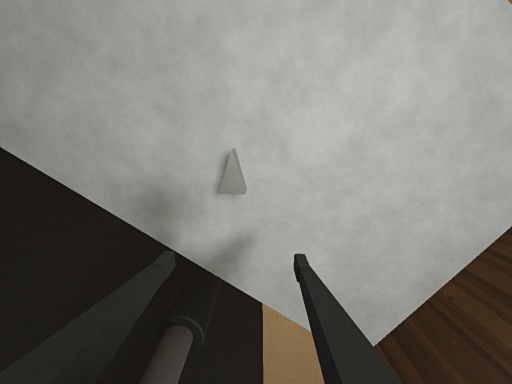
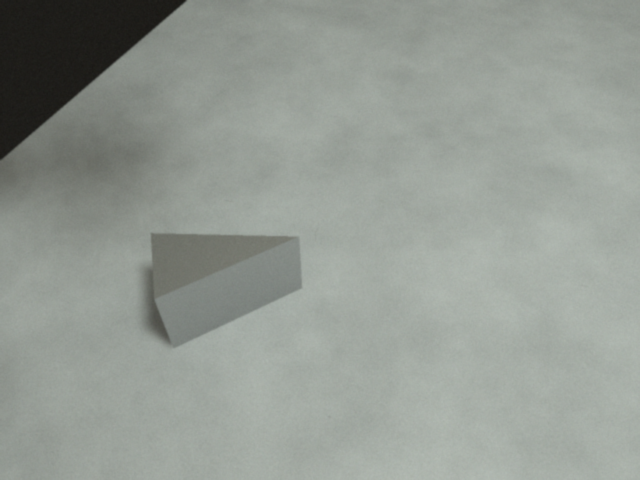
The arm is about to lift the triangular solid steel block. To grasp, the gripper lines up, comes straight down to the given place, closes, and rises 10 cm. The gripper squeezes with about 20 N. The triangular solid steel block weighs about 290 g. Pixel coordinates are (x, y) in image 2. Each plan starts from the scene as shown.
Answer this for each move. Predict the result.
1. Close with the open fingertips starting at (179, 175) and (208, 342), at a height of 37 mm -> The fingers miss it, and close on air.
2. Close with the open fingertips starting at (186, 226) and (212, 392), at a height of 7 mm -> It's held firmly, and lifts cleanly.
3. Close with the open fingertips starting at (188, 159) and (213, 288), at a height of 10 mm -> A finger hits the triangular solid steel block on the way in.
